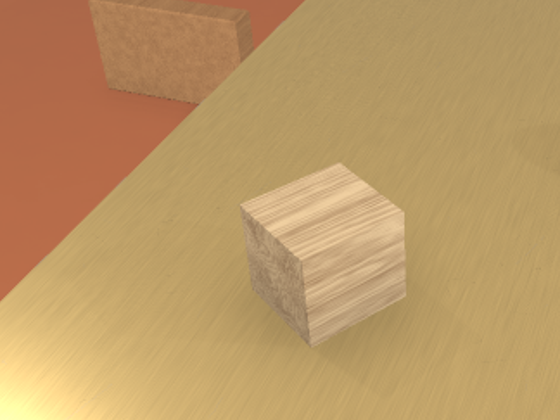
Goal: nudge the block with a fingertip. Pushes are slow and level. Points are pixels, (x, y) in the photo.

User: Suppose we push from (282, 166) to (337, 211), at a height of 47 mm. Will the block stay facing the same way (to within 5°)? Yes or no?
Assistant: No
